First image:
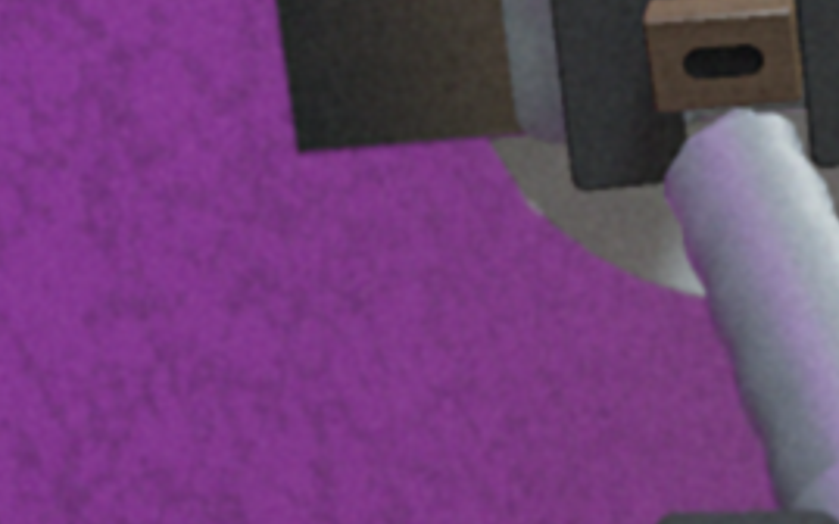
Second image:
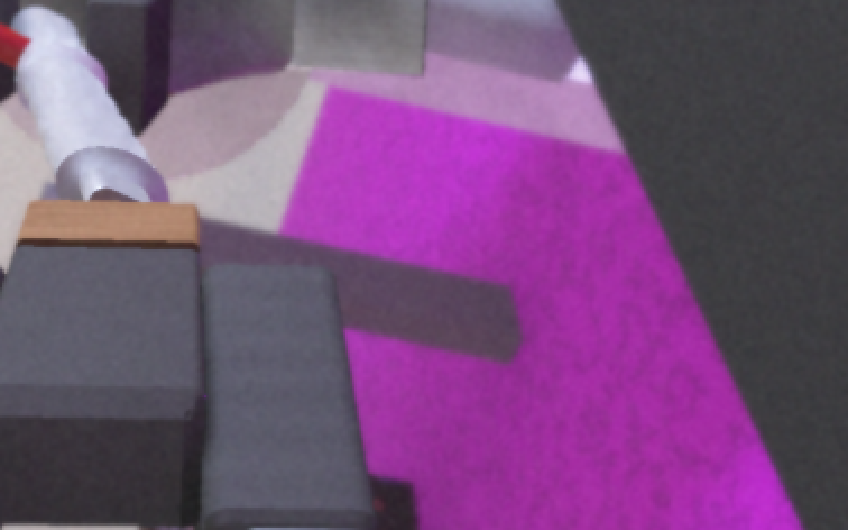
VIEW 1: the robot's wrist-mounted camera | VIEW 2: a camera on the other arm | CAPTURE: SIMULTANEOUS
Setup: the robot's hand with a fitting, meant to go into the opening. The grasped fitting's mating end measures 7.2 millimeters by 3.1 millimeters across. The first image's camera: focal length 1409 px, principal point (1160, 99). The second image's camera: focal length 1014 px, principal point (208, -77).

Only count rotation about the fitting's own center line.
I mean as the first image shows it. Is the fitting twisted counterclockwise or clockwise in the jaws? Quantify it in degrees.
26° counterclockwise
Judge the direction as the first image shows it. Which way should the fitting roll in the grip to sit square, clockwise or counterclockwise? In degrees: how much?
26° clockwise
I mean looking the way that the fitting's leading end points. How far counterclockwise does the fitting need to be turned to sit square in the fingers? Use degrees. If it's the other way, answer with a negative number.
-26
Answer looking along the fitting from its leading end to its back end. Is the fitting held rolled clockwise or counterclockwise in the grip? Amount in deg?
26° clockwise
